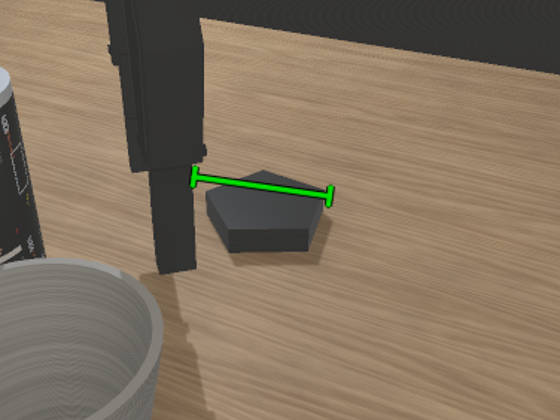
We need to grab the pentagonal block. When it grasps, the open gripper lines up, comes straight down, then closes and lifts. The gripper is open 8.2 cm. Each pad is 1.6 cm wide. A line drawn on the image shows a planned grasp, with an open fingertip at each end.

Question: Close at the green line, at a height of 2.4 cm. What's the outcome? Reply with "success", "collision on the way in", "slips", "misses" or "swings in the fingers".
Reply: misses
